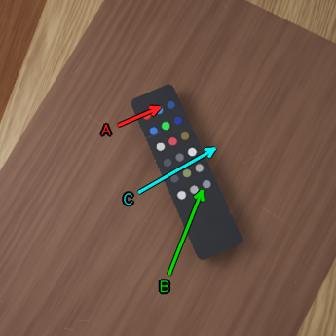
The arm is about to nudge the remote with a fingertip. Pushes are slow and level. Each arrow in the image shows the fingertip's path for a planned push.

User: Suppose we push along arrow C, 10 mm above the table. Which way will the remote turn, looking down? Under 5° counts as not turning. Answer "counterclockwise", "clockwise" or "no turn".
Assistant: clockwise
